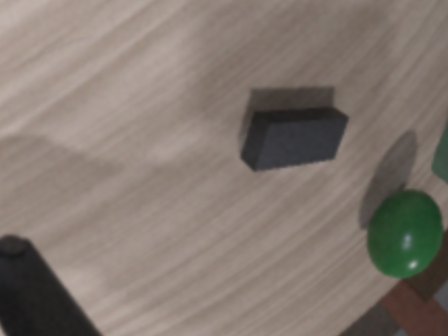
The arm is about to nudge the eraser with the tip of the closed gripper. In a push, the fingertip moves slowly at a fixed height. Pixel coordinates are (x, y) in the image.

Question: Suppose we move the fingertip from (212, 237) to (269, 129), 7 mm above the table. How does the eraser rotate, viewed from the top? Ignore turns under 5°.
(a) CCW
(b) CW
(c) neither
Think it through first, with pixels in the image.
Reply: In the image, it goes mostly up.
The center of mass is at (298, 137).
The push's line passes left of the center of mass.
Pushing up, left of the center of mass, turns it clockwise.
Answer: b
